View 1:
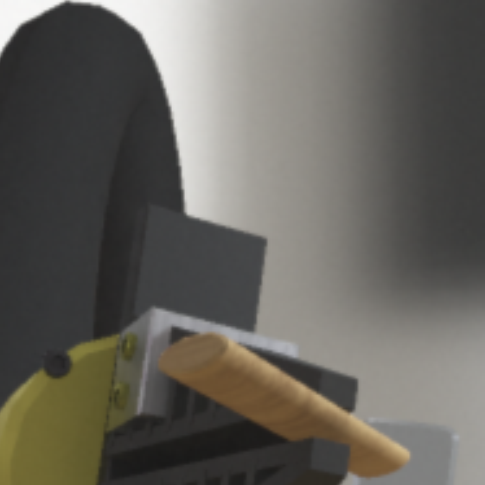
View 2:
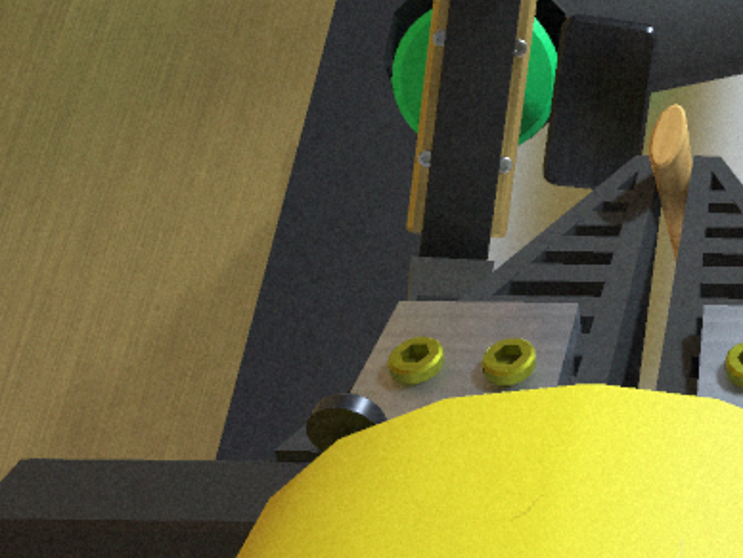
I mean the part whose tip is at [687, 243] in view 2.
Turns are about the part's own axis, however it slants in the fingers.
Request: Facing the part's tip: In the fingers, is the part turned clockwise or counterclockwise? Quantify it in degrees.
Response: Counterclockwise, 13 degrees
